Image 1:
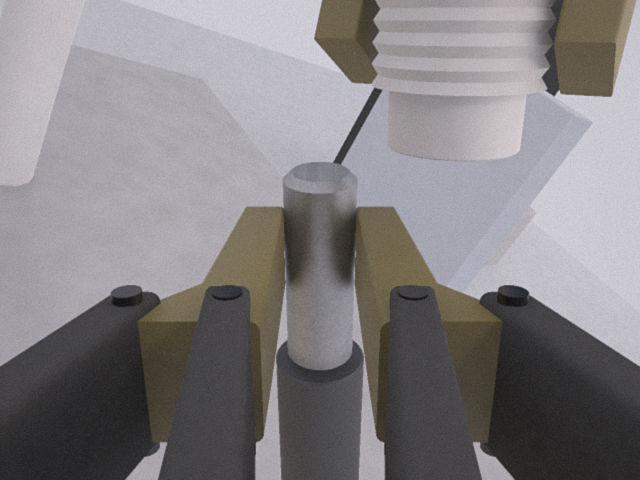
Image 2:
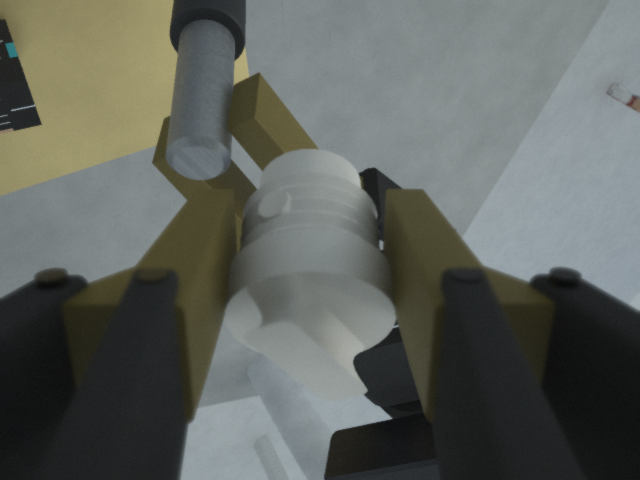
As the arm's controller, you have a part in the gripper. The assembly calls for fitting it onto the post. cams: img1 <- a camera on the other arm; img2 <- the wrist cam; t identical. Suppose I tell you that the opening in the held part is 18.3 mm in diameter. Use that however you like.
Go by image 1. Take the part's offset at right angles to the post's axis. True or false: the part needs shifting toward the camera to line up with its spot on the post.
False
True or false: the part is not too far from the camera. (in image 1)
True
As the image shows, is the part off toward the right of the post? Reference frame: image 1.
Yes
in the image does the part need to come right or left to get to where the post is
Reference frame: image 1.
left
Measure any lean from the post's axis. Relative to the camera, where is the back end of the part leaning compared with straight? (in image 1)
Away from the camera
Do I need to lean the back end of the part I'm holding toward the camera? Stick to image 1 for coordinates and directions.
Yes.
